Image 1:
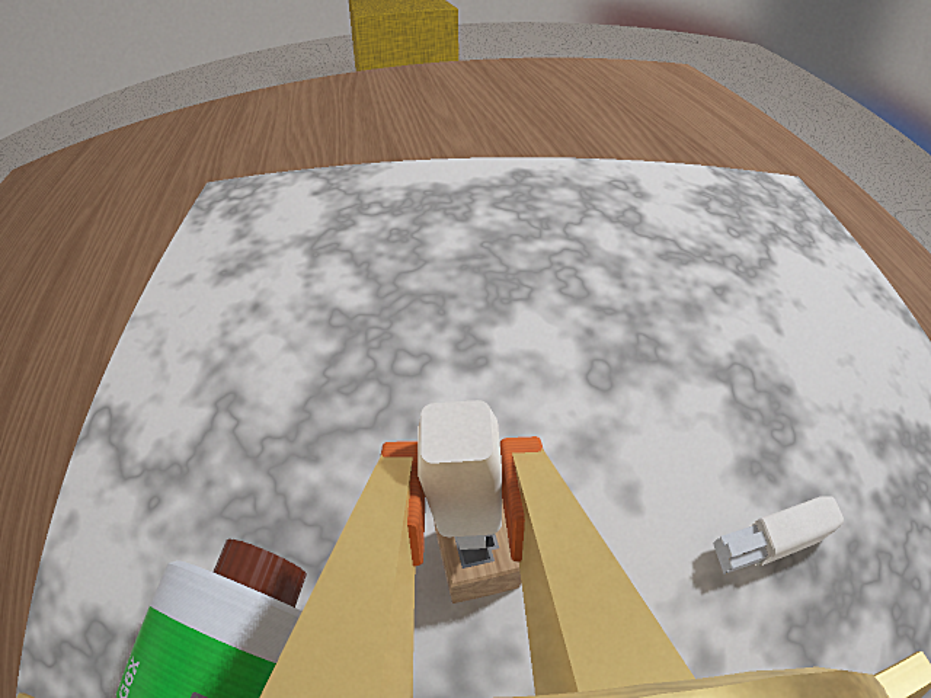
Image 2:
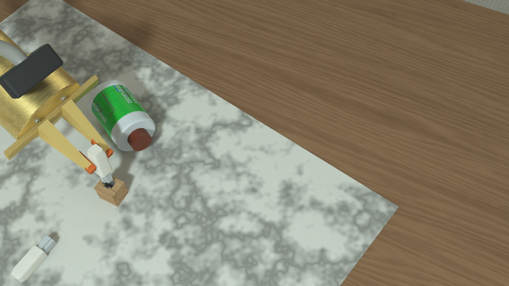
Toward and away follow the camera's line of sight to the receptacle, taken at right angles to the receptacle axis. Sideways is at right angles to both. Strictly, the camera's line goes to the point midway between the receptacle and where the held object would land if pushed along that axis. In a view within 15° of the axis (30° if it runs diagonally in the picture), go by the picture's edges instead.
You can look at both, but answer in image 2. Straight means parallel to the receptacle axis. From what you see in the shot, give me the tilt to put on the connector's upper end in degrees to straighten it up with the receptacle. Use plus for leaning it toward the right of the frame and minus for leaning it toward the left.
-2.7°
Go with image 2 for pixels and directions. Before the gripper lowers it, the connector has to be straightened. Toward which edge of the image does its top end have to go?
Left
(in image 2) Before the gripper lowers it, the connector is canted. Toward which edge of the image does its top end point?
Right
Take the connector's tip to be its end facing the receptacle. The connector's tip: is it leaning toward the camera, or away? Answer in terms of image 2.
toward
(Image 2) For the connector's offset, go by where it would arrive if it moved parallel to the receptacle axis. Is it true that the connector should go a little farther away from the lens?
Yes
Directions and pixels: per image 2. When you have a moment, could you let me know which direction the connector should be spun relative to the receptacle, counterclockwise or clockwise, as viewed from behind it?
Counterclockwise
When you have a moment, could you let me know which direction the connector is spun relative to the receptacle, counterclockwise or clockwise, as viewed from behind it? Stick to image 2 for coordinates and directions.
Clockwise
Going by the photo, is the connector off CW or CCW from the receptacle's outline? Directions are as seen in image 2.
It's off 10.9° CW.
